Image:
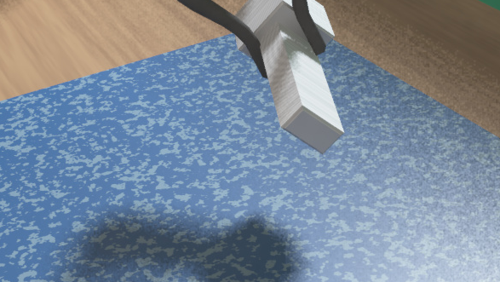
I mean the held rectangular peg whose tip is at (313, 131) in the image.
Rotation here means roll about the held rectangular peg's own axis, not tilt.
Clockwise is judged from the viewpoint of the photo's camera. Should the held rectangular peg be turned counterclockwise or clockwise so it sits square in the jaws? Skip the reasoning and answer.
clockwise

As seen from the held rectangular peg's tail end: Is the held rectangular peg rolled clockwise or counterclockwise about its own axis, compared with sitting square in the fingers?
clockwise
